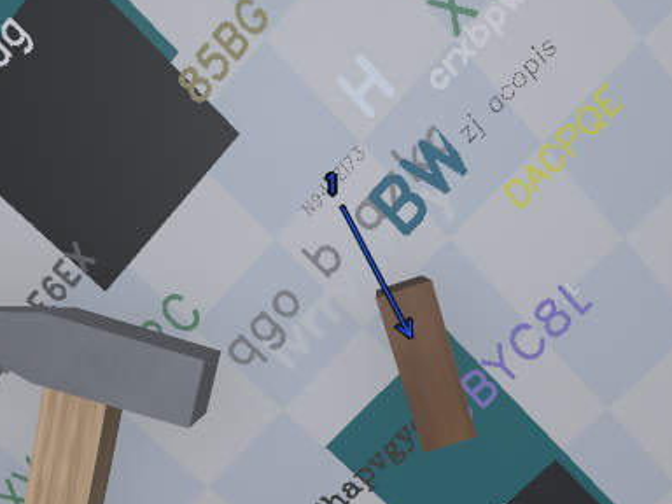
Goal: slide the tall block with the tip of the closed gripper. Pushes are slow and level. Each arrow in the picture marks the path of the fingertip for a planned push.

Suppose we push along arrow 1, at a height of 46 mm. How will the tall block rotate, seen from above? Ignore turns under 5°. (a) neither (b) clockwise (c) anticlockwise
a
